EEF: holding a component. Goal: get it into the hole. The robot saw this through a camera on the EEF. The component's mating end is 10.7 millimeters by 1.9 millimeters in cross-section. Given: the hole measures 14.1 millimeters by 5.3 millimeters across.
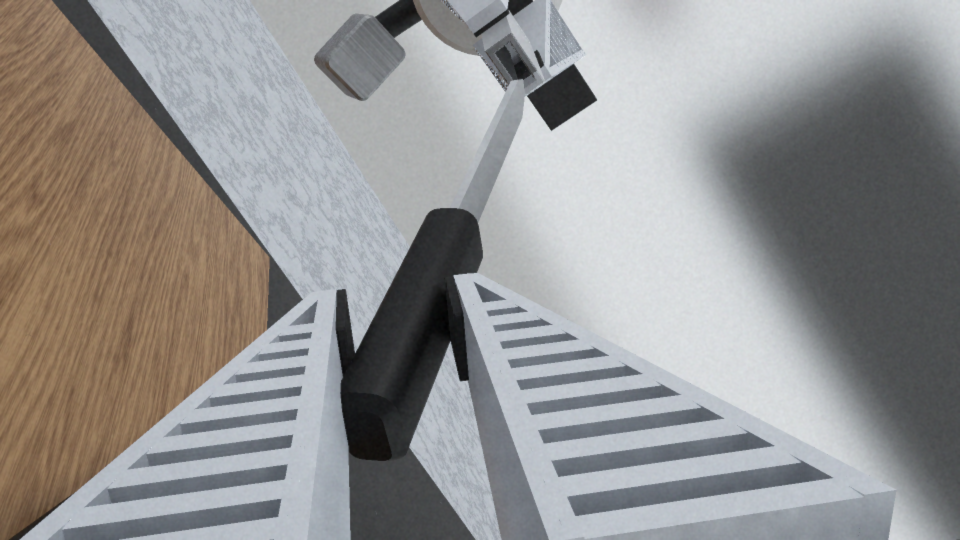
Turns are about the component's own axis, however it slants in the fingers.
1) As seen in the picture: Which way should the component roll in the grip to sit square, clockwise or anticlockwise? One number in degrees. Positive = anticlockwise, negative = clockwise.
-6

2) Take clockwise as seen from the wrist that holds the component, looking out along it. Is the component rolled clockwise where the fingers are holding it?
No
